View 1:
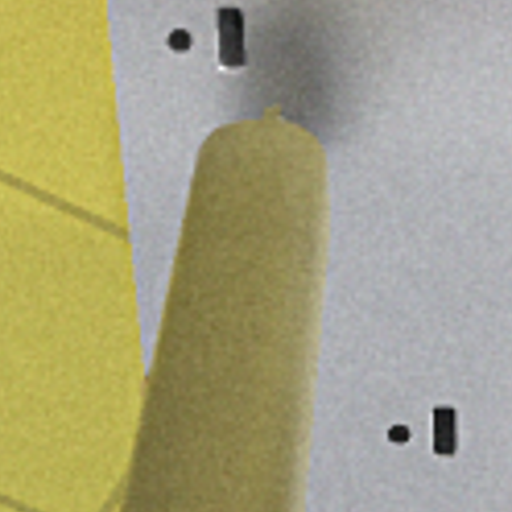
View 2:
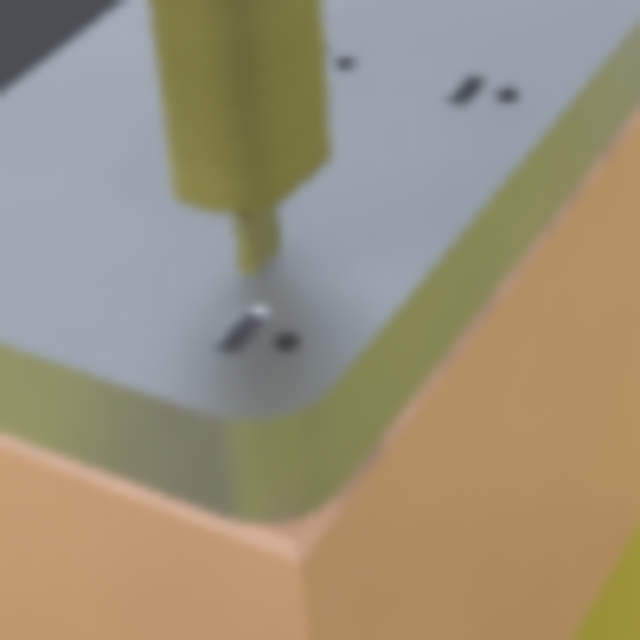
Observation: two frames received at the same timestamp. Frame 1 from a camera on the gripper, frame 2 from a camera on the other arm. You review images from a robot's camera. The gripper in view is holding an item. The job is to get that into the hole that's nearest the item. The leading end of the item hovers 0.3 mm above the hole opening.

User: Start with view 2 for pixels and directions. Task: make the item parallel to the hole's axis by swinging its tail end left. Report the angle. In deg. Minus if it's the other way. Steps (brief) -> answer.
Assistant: Tip at (260, 261)
20 mm back along its center line: (240, 40)
If it were straight, that would be at (238, 49)
The difference has a component of 3.2 px right
At about 13.01 px/mm, that's 3.2 / 13.01 = 0.2 mm
Its tail end leans asin(0.2 / 20) = 1° that way, so its tip points left
Answer: 1
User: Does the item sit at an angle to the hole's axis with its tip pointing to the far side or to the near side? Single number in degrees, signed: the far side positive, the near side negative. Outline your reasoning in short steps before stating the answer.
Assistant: Tip at (260, 261)
20 mm back along its center line: (240, 40)
If it were straight, that would be at (238, 49)
The difference has a component of 9.0 px to the far side
At about 6.07 px/mm, that's 9.0 / 6.07 = 1.5 mm
Its tail end leans asin(1.5 / 20) = 4° that way, so its tip points to the near side
Answer: -4
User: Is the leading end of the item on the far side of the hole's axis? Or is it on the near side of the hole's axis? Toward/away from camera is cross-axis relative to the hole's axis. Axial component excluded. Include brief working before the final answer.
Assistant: View 2: tip at (260, 261), hole at (241, 329)
View 1: tip at (274, 128), hole at (230, 39)
Let g be the gap along the axis, d the offset away from view 2's camera, and s the offset to the right in view 2
s ≈ 2.1 mm
In view 2 it looks 5.5 mm out along the axis: 0.79 g + 0.61 d - 0.01 s = 5.5
In view 1 it looks 5.6 mm across the axis (right is positive): 0.8 d - 0.6 s = 5.6
Solving: g = 0.4 mm, d = 8.6 mm
Answer: Far side
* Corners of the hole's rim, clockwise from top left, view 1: (215, 9), (241, 9), (245, 68), (219, 68)
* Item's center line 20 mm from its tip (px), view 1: (248, 296)
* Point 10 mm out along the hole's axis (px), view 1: (210, 105)
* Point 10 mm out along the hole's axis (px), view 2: (229, 226)
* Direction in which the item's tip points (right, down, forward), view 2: [0.12, 0.85, 0.51]
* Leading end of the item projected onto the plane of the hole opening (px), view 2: (261, 264)
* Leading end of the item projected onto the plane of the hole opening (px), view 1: (274, 126)
